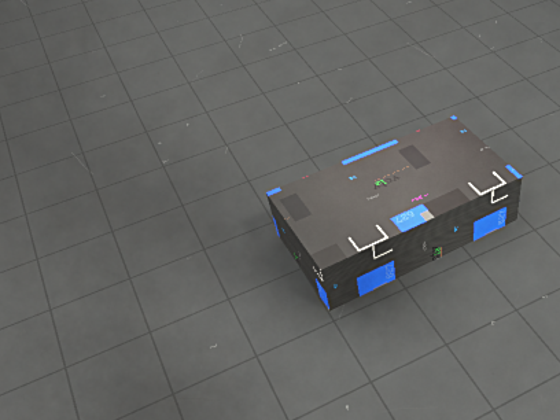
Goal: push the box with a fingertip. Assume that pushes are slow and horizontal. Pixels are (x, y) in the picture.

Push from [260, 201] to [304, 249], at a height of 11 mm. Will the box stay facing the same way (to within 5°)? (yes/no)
no
